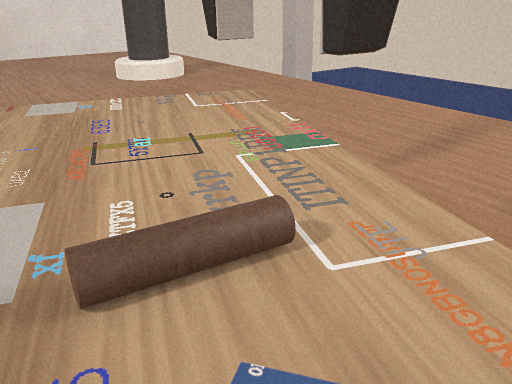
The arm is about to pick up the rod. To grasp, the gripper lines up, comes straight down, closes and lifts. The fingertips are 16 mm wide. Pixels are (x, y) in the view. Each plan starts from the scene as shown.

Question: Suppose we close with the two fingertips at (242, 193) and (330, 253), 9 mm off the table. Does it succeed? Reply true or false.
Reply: true

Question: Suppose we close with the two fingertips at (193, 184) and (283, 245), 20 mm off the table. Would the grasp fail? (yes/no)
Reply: yes

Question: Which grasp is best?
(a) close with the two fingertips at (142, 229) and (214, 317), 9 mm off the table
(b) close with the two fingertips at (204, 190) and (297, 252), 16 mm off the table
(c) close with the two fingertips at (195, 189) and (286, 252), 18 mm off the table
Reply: (a)

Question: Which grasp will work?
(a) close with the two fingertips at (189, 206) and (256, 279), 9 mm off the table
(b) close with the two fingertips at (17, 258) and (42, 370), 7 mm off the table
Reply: (a)

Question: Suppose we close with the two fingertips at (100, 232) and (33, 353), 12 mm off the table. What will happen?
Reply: It slips out of the fingers as they lift.
